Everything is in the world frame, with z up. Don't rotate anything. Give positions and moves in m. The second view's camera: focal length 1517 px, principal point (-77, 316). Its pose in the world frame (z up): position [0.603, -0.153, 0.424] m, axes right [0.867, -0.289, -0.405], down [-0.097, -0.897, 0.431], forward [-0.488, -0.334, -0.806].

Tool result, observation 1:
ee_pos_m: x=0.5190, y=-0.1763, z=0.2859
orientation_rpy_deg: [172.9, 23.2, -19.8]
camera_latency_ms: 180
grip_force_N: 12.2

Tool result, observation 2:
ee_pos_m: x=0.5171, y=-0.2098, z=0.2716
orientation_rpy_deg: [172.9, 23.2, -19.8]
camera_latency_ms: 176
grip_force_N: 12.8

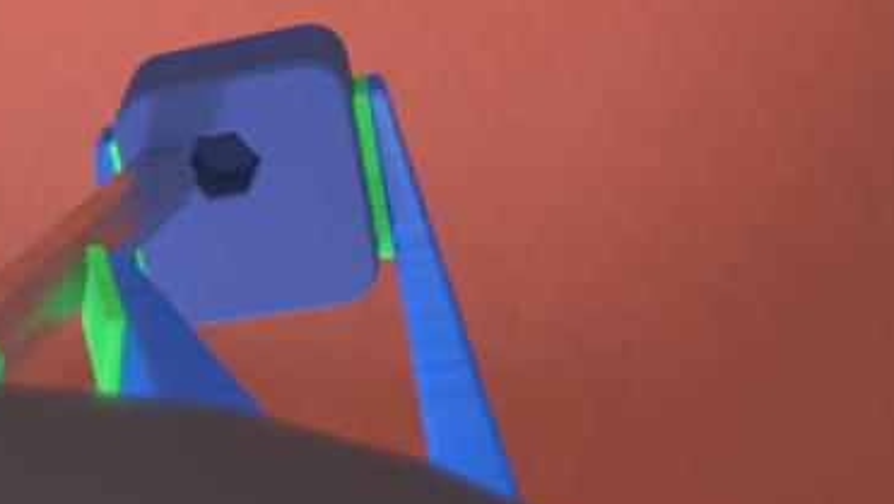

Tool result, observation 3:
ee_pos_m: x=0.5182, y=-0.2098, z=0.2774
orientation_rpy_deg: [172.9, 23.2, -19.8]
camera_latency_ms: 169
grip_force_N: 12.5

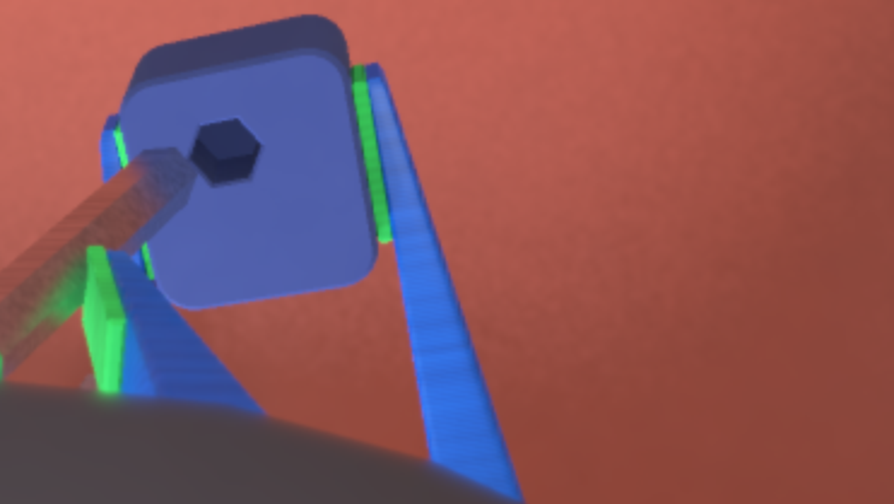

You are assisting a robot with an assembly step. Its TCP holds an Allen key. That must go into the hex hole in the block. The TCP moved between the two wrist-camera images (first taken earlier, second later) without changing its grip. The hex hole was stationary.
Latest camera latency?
169 ms
